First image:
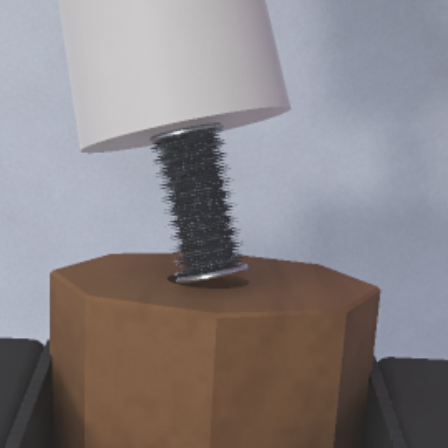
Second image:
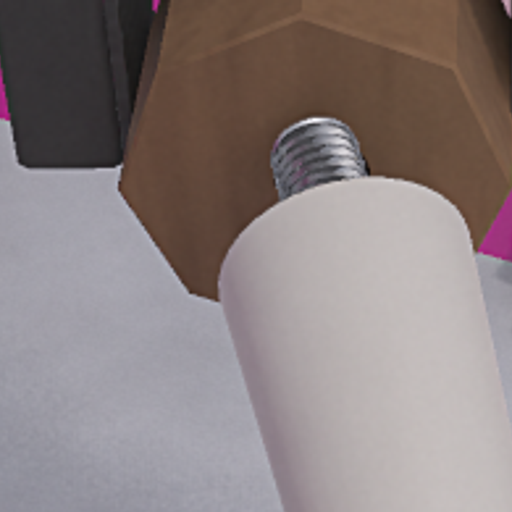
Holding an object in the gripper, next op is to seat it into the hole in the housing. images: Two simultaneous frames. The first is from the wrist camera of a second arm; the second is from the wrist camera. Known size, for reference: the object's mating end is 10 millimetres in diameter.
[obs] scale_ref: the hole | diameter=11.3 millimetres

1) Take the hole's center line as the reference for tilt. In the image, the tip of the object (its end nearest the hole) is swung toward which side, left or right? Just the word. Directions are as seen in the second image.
left
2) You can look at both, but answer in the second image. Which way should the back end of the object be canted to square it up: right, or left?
It should be canted left.
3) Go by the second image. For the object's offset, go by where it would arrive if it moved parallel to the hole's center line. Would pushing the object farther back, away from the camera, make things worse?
No
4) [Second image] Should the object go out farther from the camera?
Yes
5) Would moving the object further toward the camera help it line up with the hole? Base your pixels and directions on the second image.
No
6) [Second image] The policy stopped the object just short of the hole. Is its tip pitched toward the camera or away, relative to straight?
Its tip is pitched toward the camera.
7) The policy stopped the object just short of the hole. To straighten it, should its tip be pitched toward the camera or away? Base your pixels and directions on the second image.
Its tip should be pitched away from the camera.
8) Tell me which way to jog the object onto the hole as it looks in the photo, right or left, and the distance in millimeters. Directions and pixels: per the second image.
Right, 1.3 millimeters
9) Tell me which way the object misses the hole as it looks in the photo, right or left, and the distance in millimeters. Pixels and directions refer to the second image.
Left, 1.3 millimeters
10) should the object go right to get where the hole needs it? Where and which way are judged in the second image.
yes
